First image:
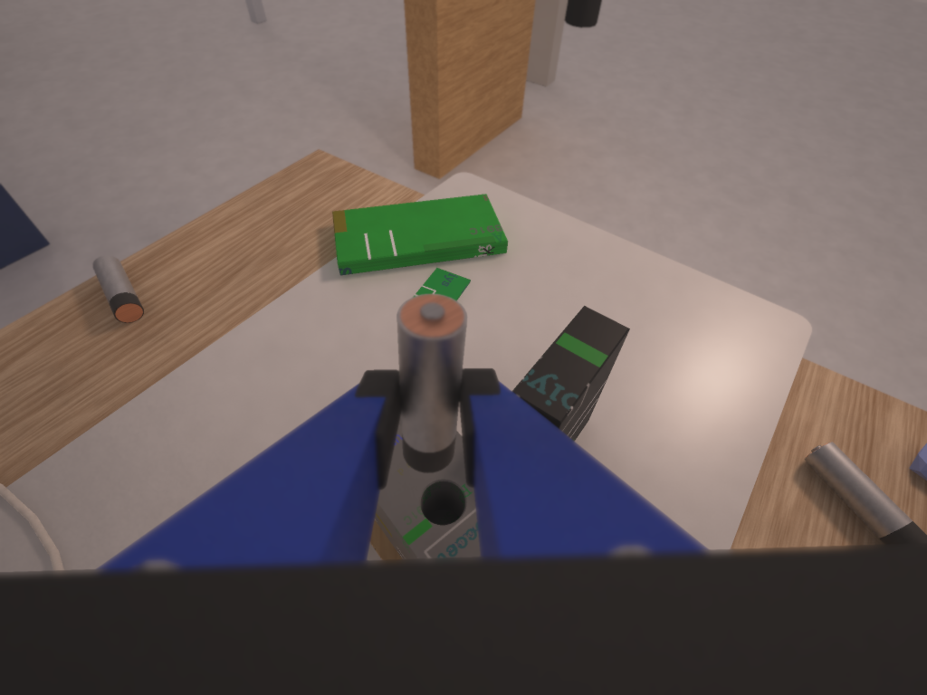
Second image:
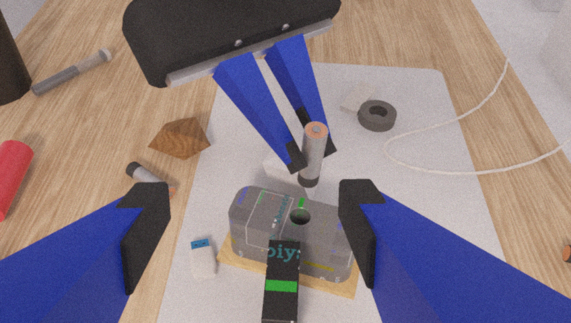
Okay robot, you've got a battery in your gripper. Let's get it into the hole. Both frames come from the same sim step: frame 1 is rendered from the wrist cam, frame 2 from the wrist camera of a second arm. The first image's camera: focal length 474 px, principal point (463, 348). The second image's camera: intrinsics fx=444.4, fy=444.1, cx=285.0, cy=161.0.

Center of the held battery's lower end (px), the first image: (428, 450)
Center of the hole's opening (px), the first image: (442, 502)
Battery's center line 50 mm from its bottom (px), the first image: (432, 314)
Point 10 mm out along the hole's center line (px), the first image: (442, 490)
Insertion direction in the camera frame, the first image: [-0.02, 0.63, 0.78]
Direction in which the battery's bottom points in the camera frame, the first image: [-0.07, 0.70, 0.71]
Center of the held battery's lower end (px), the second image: (307, 179)
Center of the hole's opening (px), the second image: (300, 216)
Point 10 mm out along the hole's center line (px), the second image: (301, 207)
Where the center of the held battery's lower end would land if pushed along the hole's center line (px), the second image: (304, 214)
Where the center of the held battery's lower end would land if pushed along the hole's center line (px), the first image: (432, 501)
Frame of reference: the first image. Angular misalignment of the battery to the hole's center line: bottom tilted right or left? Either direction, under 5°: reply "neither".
neither
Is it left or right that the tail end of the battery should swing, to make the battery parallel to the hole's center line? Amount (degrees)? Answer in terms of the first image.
Left, 3°
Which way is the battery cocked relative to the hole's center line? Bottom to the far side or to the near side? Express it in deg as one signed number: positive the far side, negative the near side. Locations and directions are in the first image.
-6
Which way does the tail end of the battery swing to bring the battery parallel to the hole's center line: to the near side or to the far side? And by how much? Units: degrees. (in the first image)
Near side, 6°
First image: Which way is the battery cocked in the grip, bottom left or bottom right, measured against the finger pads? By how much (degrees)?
Left, 3°
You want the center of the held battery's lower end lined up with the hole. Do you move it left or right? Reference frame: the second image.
Left
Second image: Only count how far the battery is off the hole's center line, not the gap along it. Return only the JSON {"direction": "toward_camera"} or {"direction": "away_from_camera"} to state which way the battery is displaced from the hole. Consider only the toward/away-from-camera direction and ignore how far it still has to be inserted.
{"direction": "away_from_camera"}
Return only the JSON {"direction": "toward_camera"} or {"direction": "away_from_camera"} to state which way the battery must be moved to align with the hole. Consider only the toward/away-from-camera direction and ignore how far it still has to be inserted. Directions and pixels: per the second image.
{"direction": "toward_camera"}
